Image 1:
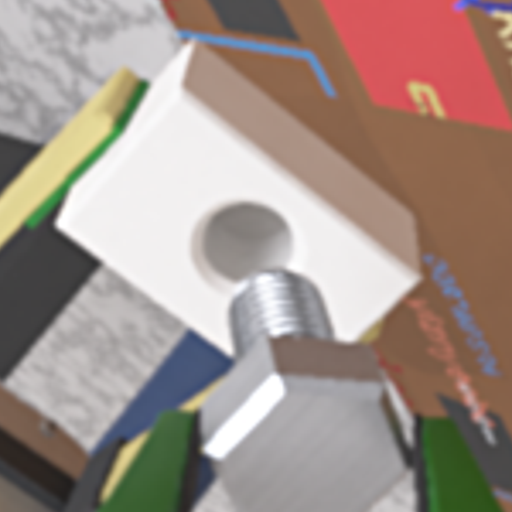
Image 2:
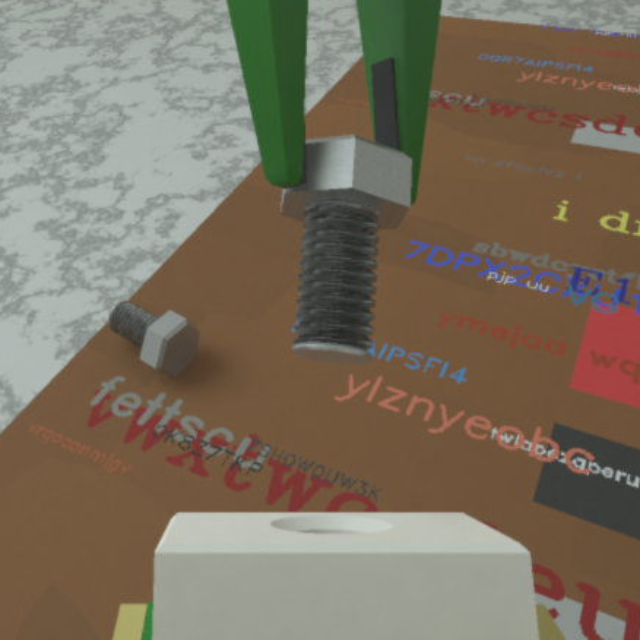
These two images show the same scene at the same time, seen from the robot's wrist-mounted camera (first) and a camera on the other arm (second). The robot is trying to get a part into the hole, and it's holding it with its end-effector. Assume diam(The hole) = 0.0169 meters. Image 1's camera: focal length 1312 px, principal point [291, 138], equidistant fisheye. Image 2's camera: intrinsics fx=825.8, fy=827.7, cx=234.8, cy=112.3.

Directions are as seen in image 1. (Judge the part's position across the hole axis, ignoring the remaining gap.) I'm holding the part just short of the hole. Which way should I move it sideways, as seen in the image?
Left.

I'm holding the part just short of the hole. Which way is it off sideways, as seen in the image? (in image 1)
Right.

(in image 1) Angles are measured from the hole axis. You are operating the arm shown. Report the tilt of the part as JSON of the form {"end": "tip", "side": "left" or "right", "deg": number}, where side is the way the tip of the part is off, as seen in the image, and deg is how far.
{"end": "tip", "side": "left", "deg": 9}

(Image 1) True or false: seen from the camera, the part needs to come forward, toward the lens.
False

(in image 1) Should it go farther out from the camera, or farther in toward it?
Farther out from the camera, 4.5 mm.

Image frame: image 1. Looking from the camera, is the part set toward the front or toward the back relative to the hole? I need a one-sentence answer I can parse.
It is set toward the front.
